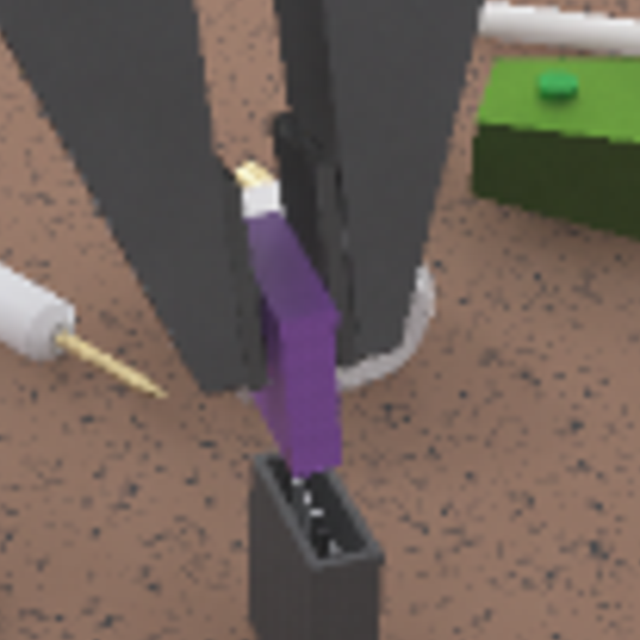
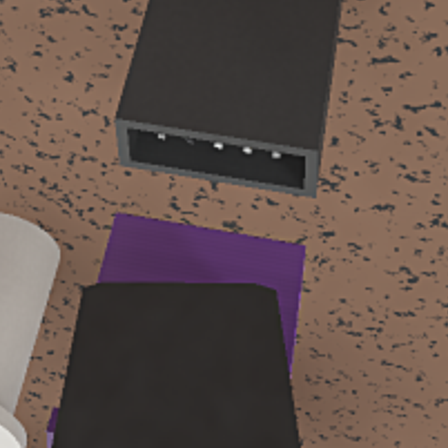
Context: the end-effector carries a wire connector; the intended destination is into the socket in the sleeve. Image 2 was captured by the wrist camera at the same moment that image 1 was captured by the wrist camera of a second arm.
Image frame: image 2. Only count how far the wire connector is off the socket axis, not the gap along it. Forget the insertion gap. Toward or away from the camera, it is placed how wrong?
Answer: Too much toward the camera
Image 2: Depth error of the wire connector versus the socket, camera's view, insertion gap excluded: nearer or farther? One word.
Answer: nearer
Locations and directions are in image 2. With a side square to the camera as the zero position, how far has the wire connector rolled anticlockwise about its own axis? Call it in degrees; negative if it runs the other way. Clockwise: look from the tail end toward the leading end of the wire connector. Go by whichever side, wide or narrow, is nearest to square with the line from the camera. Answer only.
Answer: +5
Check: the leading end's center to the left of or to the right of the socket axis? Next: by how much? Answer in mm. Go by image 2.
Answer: right, 1.1 mm
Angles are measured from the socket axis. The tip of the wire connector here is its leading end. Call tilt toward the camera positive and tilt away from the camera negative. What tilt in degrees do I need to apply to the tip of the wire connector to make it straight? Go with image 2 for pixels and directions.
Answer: +5°
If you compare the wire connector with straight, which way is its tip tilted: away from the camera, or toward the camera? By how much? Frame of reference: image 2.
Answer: Away from the camera, 5 degrees
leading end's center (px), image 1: (292, 424)
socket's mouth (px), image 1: (315, 503)
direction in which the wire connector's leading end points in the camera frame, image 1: [0.05, 0.76, 0.65]
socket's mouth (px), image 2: (215, 158)
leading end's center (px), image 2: (209, 244)
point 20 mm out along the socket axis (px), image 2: (173, 357)
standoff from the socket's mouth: 10.4 mm
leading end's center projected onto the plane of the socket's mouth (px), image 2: (229, 146)
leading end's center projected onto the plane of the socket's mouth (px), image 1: (290, 499)
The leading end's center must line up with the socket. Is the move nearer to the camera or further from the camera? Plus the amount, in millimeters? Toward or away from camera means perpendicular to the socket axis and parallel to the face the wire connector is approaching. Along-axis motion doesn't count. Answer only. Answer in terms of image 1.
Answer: nearer, 0.5 mm
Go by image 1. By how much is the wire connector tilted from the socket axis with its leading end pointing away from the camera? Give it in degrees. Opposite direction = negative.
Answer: +1
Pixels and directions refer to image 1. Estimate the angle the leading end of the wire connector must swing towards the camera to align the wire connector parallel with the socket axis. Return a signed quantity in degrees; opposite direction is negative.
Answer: +1
